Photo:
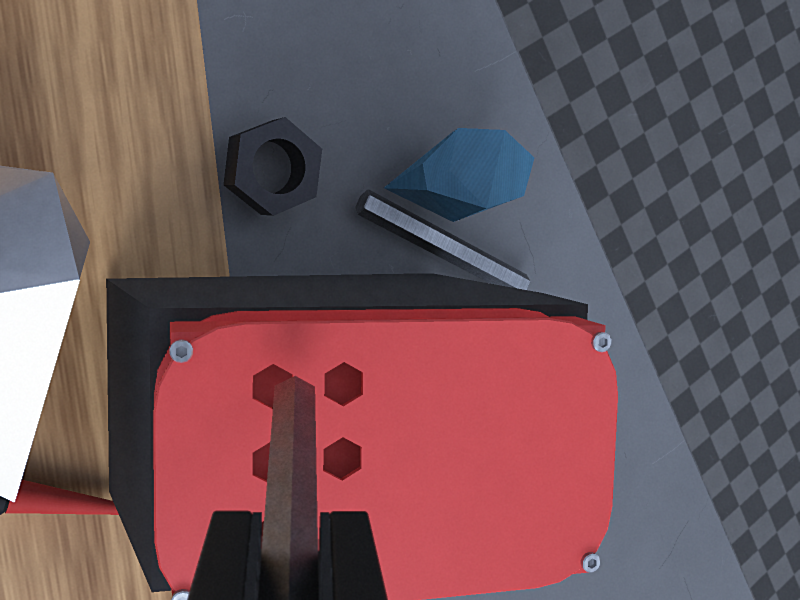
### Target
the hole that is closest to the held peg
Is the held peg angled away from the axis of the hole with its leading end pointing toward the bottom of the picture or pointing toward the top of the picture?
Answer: Up
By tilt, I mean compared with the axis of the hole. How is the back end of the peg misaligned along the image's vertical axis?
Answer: Tilted down
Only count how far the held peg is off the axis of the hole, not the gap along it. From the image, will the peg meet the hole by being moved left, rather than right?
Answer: Yes
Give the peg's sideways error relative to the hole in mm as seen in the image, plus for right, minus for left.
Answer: +3.1 mm
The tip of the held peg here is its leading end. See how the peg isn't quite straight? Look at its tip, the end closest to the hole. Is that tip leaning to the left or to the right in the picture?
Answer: Right
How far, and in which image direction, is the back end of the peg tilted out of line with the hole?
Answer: 9° to the left
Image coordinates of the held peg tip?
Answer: [294, 395]
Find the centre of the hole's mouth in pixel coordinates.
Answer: [272, 386]
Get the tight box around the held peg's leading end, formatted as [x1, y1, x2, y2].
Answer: [274, 376, 314, 414]
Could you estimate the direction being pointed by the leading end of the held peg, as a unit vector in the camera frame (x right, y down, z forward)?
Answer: [-0.09, -0.35, 0.93]
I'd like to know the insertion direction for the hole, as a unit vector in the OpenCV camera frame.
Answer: [-0.26, -0.11, 0.96]
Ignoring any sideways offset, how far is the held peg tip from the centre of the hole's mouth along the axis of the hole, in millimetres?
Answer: Unclear when looking along the axis: probably 7 to 26 mm. A side view would help.
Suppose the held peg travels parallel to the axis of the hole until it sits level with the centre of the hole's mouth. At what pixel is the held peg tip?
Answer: [288, 385]
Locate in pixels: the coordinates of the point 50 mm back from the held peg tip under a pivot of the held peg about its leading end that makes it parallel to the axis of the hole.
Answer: [347, 472]
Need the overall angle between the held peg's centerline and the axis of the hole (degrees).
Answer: 17 degrees
